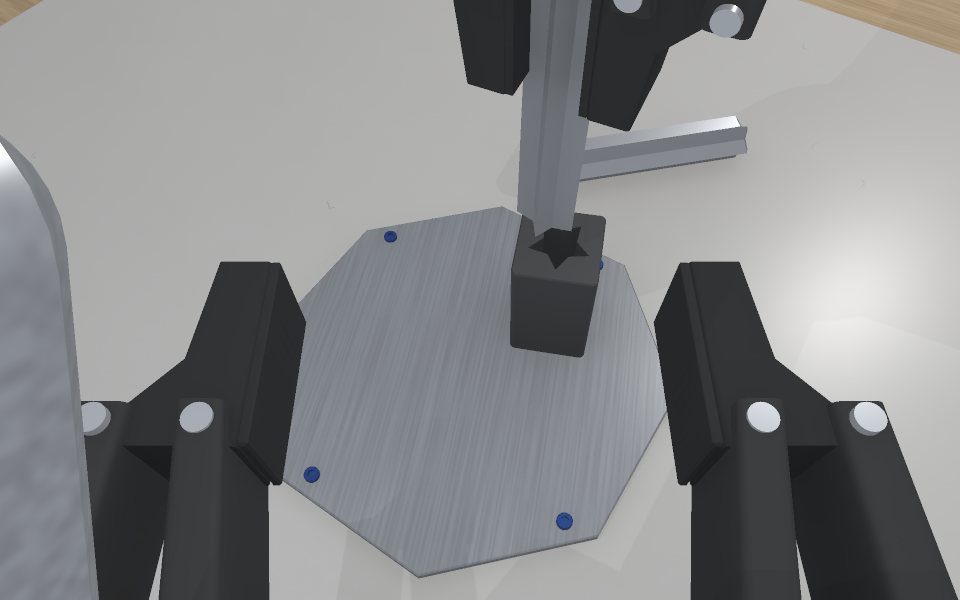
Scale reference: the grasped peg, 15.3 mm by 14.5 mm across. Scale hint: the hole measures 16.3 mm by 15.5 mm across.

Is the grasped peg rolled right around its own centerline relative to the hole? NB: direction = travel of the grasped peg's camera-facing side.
No
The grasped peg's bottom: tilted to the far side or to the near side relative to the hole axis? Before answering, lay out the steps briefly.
If it were straight, the grasped peg would be seen about 40° from end-on
It's seen about 38° from end-on
Its upper end leans 40 - 38 = 2° to the near side, so its bottom points to the far side
=> Far side
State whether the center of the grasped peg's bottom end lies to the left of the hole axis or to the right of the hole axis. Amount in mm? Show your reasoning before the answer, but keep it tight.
Bottom at [547, 216], hole at [559, 244]
Gap along the axis ≈ 6.7 mm
Pushed straight in, it lands at [546, 232]
Its miss has a component of 14.6 px left
Scale that way ≈ 3.74 px/mm
Offset = 14.6 / 3.74 = 3.9 mm
=> Left, 3.9 mm
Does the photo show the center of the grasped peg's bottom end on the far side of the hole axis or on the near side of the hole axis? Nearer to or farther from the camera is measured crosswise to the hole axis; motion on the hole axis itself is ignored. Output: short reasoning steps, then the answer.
Bottom at [547, 216], hole at [559, 244]
Gap along the axis ≈ 6.7 mm
Pushed straight in, it lands at [546, 232]
Its miss has a component of 10.3 px to the far side
Scale that way ≈ 2.95 px/mm
Offset = 10.3 / 2.95 = 3.5 mm
=> Far side
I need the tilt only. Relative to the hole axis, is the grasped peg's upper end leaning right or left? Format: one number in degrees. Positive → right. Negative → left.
+1
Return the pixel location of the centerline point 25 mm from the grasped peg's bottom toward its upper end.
[554, 150]
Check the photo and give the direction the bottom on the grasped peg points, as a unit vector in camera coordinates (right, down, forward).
[0.02, 0.51, 0.86]
